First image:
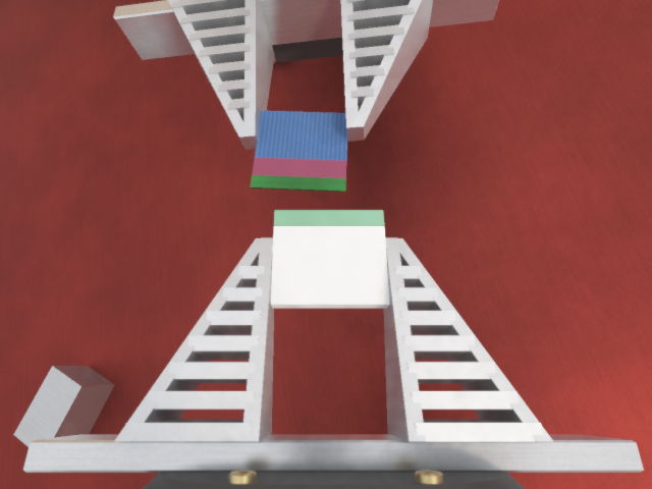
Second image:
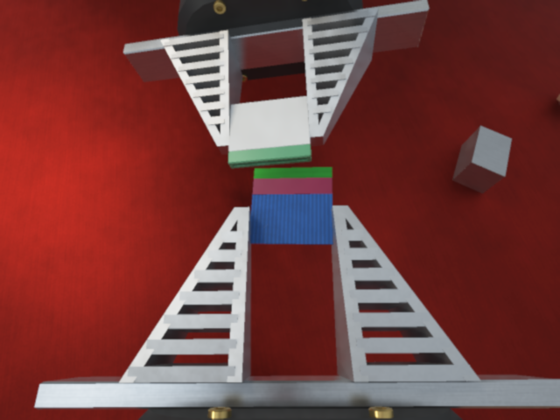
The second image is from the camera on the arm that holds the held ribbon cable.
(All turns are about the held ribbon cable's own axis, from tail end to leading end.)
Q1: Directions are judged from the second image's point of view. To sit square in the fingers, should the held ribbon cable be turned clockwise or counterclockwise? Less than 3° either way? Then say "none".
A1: Clockwise

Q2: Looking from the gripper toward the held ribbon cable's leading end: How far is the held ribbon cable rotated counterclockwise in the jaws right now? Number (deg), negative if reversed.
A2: 6

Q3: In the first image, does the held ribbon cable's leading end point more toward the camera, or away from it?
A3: Toward
